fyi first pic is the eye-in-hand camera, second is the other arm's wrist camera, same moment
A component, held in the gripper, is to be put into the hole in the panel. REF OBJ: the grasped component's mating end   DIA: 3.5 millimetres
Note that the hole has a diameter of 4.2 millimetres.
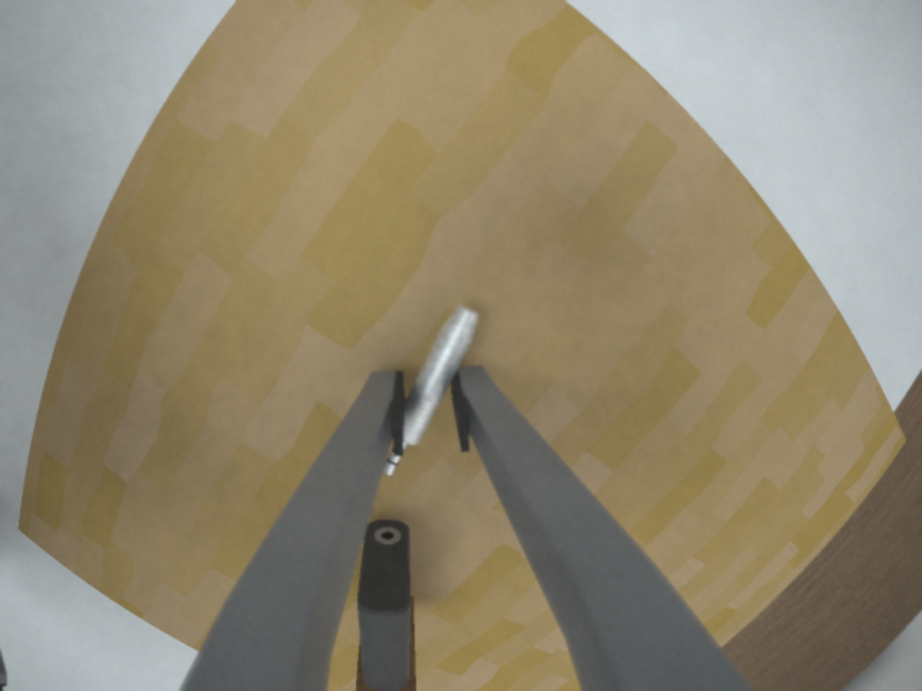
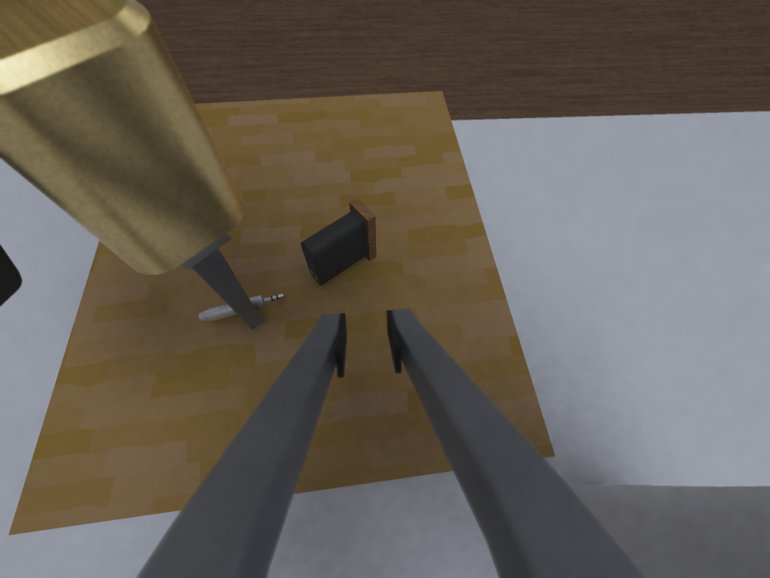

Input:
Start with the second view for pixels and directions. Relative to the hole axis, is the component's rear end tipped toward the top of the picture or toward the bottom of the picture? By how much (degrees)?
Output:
Up, 19°
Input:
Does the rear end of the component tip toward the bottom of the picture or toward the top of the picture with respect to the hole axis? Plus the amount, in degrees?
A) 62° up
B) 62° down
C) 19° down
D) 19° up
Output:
D
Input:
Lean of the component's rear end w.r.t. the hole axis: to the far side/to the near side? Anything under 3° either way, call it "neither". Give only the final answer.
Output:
Far side
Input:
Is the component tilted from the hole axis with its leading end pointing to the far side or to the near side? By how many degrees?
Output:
Near side, 11°
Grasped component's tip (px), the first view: (387, 472)
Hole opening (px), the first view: (387, 535)
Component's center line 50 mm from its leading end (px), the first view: (462, 323)
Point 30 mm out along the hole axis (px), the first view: (388, 456)
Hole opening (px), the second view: (313, 274)
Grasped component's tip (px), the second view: (284, 295)
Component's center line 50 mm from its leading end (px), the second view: (207, 315)
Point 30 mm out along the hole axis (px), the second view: (276, 299)
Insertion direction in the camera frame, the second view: [0.76, -0.56, 0.32]
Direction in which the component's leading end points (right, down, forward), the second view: [0.95, -0.26, 0.18]
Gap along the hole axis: 24.1 mm
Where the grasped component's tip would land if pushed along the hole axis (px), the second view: (314, 275)
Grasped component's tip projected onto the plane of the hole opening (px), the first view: (386, 534)
